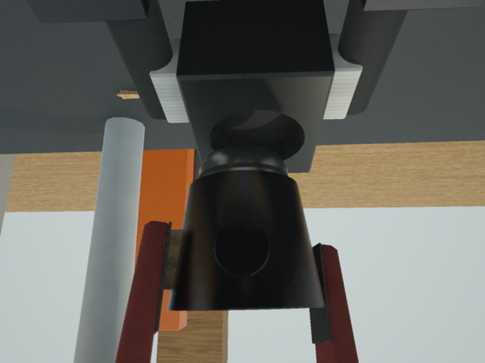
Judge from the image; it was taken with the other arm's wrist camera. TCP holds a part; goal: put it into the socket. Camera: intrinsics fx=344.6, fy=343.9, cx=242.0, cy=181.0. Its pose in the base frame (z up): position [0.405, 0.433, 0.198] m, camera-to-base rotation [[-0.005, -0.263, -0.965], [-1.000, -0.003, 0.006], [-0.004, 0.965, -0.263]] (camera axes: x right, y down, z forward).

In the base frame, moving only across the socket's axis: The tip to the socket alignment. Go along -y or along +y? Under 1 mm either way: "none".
-y

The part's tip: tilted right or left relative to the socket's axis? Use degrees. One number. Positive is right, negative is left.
-1.2

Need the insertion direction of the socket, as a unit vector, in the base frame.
[-0.23, 0.00, -0.97]

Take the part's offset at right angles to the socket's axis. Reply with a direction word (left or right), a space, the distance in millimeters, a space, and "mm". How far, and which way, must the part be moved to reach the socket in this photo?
right 4.5 mm

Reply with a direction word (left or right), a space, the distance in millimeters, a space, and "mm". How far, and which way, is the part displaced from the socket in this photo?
left 4.5 mm

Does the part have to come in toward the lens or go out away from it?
in

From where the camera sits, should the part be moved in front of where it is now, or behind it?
in front

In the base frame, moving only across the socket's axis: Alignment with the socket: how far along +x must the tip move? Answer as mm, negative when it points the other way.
4.9

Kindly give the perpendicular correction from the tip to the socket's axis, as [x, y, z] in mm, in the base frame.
[4.9, -4.4, -1.2]

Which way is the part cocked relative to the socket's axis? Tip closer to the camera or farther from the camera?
Closer

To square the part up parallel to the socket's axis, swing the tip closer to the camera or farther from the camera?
Farther

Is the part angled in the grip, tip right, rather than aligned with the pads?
No
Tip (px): (243, 161)
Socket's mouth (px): (256, 141)
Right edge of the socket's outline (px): (304, 140)
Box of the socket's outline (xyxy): [209, 109, 304, 165]
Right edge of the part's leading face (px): (280, 160)
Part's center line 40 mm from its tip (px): (245, 290)
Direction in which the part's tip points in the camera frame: [-0.02, -0.94, 0.33]
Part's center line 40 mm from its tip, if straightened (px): (242, 287)
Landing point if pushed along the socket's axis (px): (243, 149)
